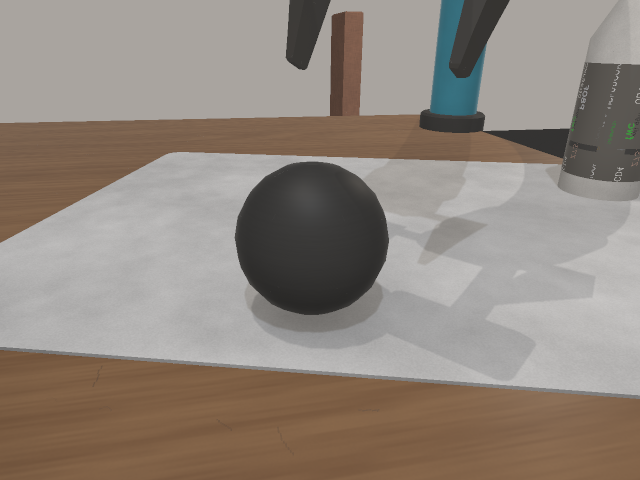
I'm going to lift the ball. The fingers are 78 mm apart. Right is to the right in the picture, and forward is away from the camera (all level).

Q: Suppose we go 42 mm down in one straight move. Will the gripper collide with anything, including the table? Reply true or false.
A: false
